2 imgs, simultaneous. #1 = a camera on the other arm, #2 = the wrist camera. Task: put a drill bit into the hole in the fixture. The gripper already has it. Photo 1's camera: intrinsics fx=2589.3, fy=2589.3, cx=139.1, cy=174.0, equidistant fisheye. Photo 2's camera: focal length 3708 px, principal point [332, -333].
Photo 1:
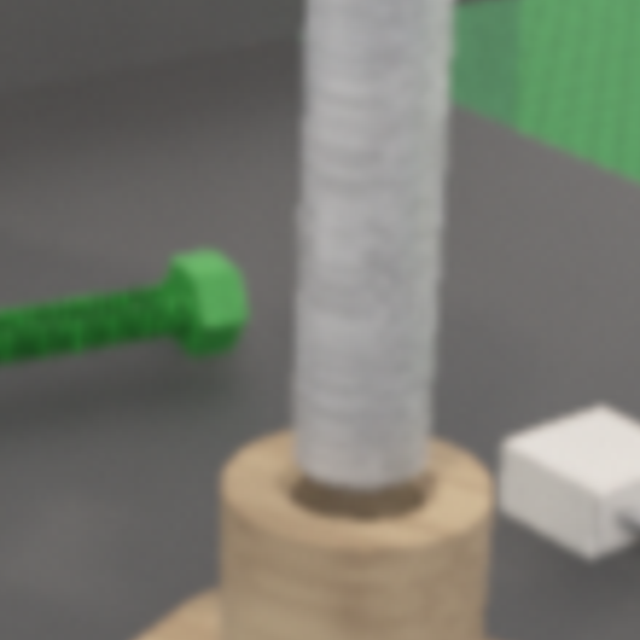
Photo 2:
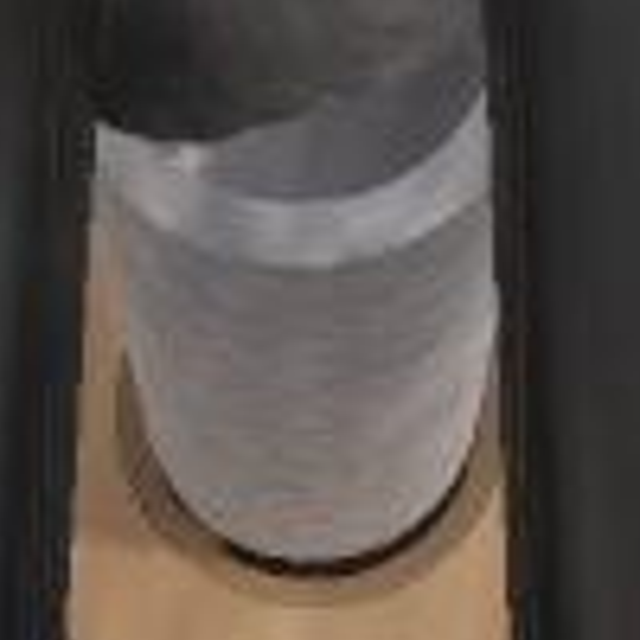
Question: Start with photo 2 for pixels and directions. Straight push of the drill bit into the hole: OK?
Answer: Yes. It's lined up and straight, so push it straight in.
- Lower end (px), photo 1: [359, 466]
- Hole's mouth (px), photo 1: [358, 484]
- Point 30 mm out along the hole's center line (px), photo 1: [372, 174]
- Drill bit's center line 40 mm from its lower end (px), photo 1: [378, 43]
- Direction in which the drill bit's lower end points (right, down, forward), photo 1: [-0.01, 0.94, 0.34]
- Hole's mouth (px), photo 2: [313, 405]
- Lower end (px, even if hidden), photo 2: [311, 396]
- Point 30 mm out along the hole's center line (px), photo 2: [308, 220]
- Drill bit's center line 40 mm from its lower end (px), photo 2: [303, 119]
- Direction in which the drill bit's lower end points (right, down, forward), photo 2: [0.00, 0.37, 0.93]
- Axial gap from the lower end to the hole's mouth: 1.8 mm
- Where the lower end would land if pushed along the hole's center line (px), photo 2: [311, 405]
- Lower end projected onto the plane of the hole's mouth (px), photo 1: [358, 484]
